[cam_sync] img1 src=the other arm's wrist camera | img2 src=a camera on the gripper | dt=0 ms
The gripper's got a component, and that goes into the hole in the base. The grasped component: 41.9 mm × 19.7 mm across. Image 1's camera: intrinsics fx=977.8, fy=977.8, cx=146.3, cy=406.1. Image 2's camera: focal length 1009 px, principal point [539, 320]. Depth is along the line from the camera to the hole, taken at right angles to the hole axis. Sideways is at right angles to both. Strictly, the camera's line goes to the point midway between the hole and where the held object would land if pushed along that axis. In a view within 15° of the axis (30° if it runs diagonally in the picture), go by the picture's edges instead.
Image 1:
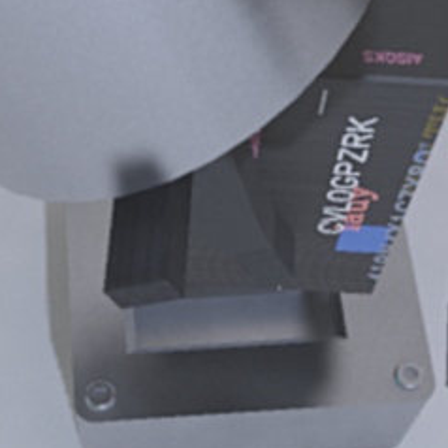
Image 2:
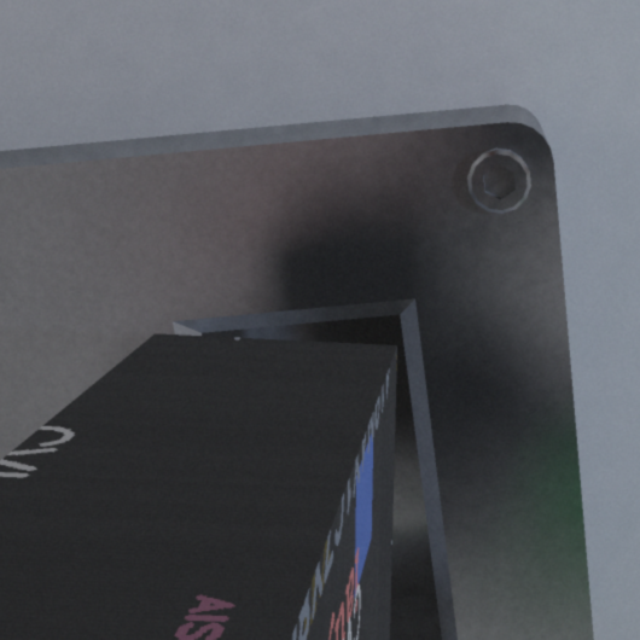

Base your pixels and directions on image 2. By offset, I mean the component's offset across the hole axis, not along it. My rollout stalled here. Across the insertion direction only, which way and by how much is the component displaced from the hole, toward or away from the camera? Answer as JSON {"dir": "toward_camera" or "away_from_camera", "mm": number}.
{"dir": "toward_camera", "mm": 4.5}
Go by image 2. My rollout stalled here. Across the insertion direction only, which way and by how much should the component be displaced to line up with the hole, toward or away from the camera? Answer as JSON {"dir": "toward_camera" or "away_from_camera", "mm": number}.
{"dir": "away_from_camera", "mm": 4.5}
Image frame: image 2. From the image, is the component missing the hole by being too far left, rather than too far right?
Yes
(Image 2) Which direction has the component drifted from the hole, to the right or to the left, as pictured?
It has drifted to the left.
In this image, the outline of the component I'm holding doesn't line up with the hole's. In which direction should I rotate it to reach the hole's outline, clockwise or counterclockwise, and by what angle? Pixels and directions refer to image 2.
Counterclockwise, 9°.
